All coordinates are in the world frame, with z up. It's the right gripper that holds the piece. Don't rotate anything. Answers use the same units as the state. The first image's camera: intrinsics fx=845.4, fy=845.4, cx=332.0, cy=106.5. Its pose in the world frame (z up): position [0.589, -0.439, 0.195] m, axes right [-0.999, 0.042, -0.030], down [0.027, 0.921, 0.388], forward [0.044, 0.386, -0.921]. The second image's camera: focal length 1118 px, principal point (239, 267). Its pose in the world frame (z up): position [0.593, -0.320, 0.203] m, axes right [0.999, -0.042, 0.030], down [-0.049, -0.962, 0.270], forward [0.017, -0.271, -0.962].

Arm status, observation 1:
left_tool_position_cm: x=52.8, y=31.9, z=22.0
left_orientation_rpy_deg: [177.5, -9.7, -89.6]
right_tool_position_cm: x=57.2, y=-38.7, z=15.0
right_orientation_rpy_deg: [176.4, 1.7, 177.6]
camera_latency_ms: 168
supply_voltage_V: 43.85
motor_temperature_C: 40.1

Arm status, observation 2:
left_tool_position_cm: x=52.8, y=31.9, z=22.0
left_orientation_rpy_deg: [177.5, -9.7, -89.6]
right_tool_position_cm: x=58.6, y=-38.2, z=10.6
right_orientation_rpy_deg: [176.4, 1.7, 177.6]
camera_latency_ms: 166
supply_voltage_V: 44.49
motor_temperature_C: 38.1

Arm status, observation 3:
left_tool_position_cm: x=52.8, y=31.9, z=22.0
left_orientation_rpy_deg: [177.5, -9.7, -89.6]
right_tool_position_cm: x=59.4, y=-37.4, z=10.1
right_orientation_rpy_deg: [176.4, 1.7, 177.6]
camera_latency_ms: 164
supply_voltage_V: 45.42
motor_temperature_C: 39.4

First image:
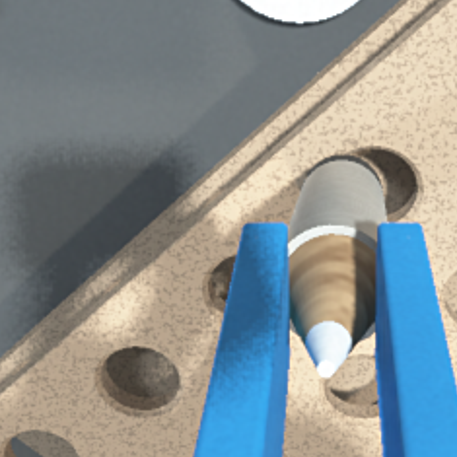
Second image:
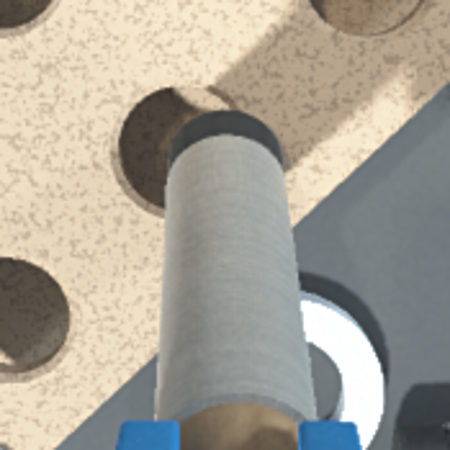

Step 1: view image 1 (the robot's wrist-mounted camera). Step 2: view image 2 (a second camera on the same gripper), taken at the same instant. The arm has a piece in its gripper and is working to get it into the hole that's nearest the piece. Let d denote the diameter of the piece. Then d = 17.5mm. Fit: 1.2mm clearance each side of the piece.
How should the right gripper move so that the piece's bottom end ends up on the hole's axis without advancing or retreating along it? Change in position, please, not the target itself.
x=-0.7, y=0.1, z=0.0
